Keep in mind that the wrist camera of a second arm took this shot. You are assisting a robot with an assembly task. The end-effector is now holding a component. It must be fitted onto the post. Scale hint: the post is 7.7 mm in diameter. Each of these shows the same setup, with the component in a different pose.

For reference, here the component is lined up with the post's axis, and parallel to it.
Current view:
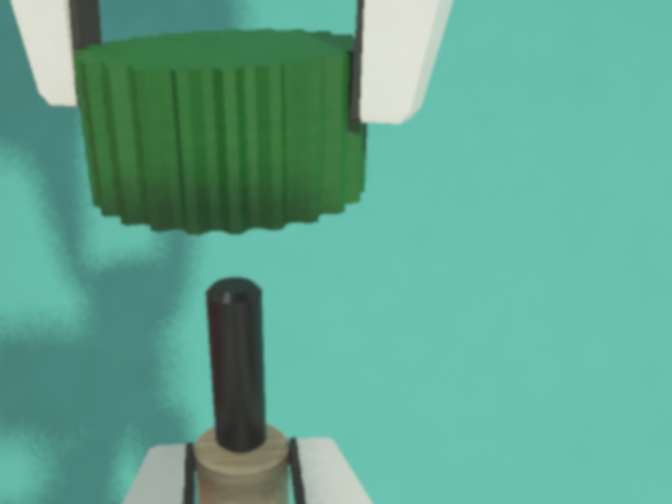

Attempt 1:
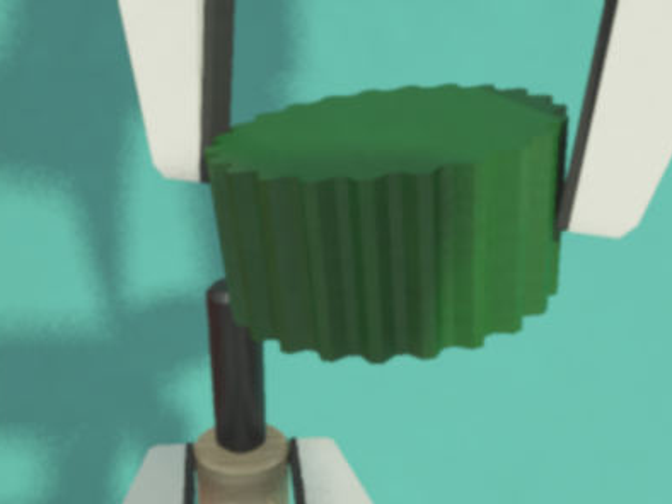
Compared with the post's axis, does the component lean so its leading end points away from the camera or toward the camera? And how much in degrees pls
Away, 1.0°

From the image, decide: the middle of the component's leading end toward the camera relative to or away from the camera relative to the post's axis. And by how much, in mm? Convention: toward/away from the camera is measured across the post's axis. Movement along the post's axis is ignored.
Toward, 20 mm

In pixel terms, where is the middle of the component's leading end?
[388, 285]

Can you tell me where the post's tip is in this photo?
[233, 284]

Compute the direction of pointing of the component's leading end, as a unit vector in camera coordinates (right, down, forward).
[0.14, 0.84, 0.52]

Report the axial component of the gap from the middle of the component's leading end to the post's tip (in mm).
8 mm

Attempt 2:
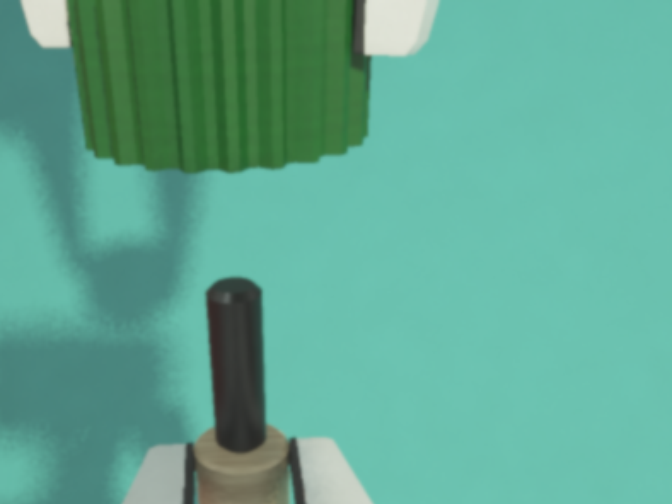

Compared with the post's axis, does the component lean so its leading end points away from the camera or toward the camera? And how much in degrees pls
Away, 0.1°

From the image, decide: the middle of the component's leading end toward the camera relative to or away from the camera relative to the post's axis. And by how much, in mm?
0 mm

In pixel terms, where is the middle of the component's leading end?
[226, 135]

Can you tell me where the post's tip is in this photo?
[233, 284]

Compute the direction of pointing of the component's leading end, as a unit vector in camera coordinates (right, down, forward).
[0.03, 0.85, 0.52]

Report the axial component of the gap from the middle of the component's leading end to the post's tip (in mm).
19 mm

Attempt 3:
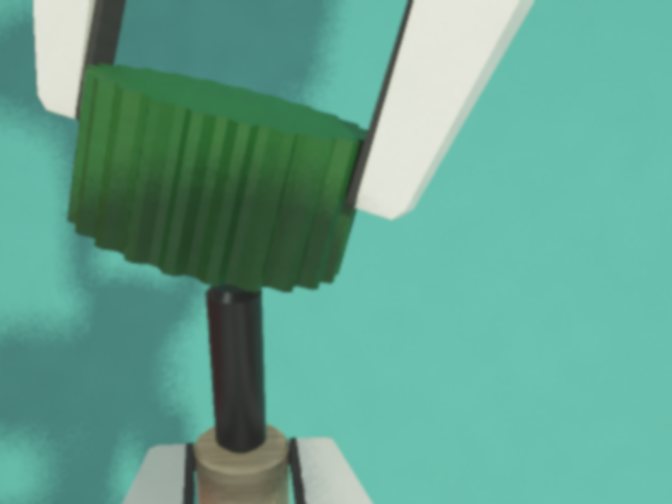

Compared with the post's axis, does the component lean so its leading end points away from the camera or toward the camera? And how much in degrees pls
Toward, 3.4°

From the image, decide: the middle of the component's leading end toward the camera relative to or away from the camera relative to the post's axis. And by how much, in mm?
Toward, 4 mm

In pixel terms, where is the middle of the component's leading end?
[206, 239]

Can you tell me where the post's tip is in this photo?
[233, 284]

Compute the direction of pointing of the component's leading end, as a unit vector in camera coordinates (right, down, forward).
[-0.22, 0.87, 0.44]

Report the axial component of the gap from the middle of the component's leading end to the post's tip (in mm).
8 mm

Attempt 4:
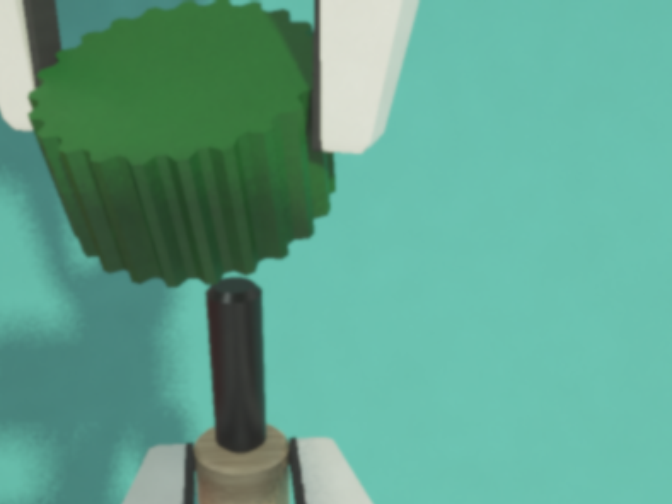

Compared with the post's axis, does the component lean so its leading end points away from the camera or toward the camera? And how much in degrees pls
Away, 19.8°

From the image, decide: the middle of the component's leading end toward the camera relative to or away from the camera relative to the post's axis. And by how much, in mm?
Away, 1 mm

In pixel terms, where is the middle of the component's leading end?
[202, 195]

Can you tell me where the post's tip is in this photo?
[233, 284]

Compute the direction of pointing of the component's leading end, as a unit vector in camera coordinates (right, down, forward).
[0.13, 0.62, 0.78]

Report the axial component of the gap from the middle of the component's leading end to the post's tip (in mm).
12 mm

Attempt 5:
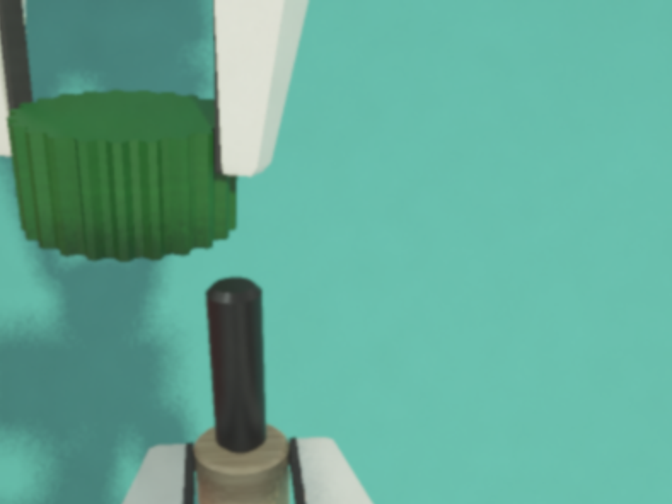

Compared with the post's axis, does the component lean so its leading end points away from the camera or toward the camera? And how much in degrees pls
Away, 1.6°

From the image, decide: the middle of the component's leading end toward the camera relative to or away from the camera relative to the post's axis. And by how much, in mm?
Away, 26 mm

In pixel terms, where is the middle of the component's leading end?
[130, 221]

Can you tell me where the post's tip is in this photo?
[233, 284]

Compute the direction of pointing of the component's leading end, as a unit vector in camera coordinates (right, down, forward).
[-0.02, 0.84, 0.54]

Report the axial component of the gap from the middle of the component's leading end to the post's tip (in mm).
1 mm

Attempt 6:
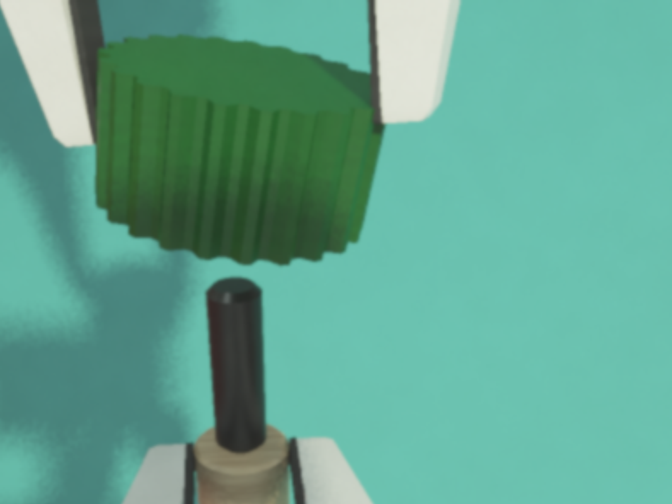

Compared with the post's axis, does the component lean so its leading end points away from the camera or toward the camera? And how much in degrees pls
Away, 4.1°

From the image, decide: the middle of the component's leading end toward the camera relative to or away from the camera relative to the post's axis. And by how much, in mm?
0 mm

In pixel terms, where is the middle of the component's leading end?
[230, 206]

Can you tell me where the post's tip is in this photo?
[233, 284]

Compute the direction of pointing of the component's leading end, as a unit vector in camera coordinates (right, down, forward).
[-0.13, 0.81, 0.57]

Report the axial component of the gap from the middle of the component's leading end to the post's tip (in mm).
10 mm

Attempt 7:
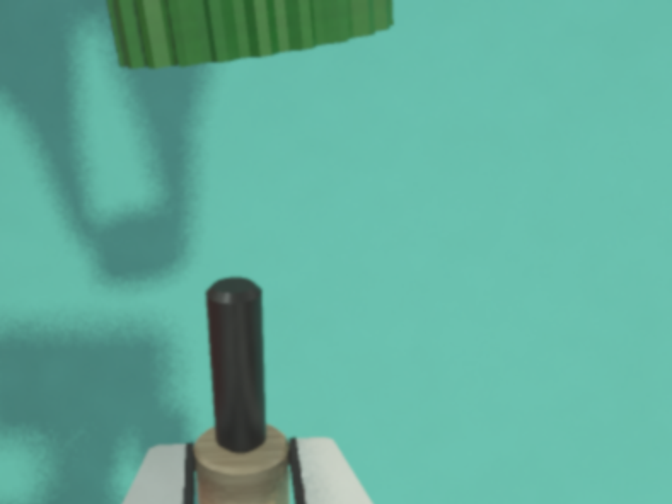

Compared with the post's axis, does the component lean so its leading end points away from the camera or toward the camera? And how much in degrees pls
Toward, 2.3°

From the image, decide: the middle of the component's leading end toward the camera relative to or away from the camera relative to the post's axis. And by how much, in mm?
Away, 8 mm

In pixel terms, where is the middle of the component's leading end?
[254, 43]

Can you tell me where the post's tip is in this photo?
[233, 284]

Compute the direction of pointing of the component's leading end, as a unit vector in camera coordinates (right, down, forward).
[0.13, 0.87, 0.48]

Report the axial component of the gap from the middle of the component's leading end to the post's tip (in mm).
28 mm
